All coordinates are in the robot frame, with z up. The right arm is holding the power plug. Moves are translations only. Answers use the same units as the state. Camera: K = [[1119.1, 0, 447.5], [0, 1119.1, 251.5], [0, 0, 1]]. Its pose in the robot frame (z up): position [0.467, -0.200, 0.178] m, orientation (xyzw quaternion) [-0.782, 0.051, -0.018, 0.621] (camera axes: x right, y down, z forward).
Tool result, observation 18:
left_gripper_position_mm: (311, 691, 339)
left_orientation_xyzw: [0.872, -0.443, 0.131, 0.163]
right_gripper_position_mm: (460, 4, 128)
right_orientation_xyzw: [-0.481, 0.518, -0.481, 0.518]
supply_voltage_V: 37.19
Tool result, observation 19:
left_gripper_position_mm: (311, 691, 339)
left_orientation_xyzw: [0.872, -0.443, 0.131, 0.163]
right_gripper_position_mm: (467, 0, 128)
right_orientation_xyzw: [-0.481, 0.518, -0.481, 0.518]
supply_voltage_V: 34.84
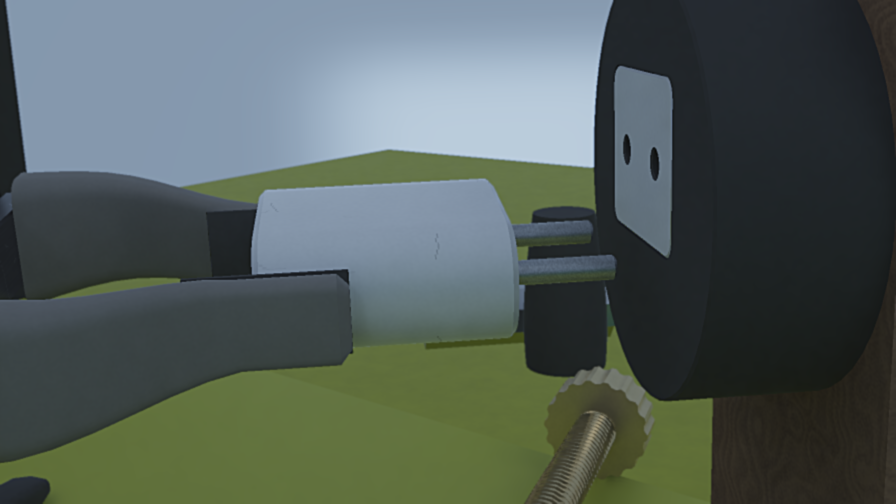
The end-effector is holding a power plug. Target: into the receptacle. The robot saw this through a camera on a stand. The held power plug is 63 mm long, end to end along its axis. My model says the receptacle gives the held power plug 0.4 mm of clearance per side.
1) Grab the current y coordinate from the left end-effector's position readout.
691
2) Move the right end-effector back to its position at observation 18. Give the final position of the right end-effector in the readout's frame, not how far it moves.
(460, 4, 128)
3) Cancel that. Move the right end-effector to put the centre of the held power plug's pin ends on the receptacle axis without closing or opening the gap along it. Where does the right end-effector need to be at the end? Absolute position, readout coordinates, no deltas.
(467, 0, 145)
